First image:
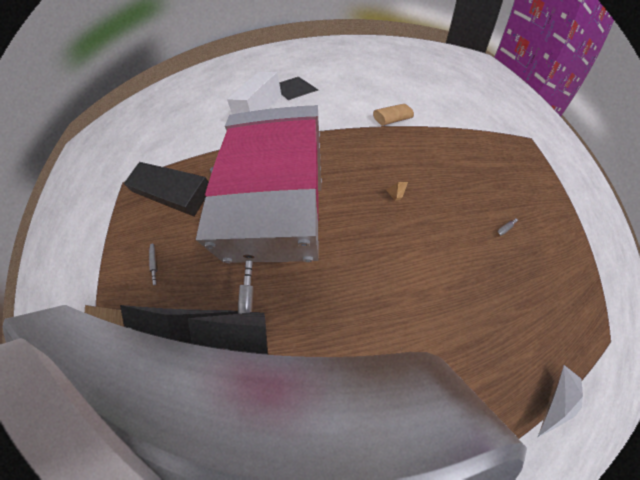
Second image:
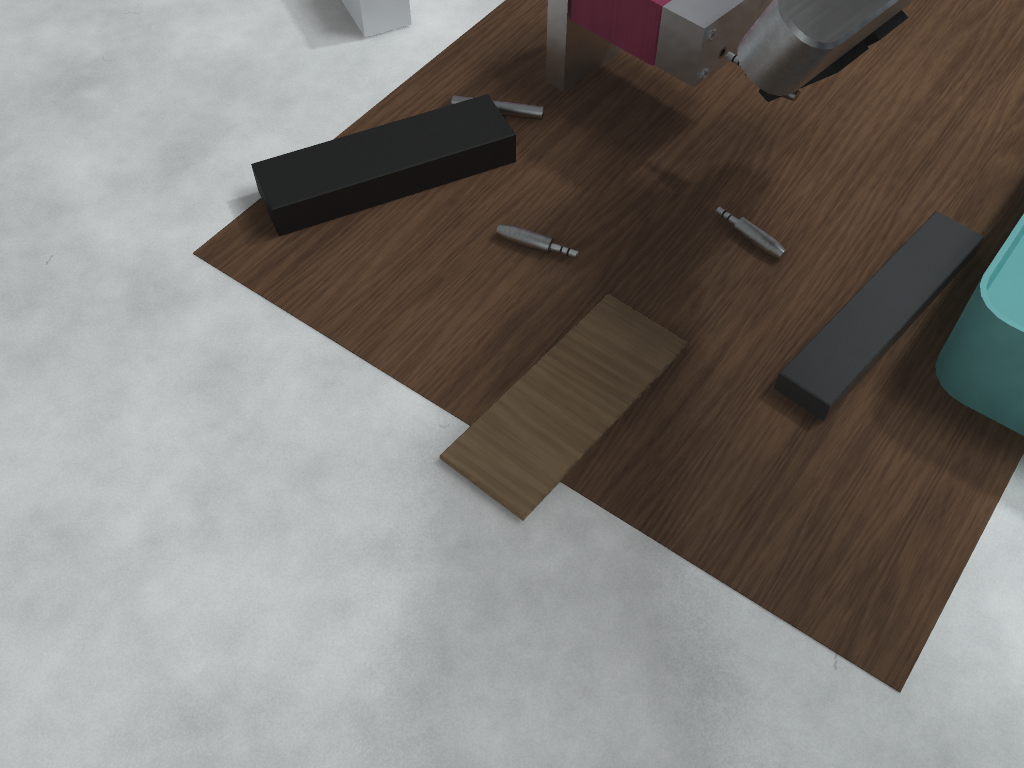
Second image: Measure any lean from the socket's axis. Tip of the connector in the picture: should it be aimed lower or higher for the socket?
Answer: lower
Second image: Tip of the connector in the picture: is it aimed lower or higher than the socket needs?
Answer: higher
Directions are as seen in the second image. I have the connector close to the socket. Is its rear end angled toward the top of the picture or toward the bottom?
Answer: Bottom
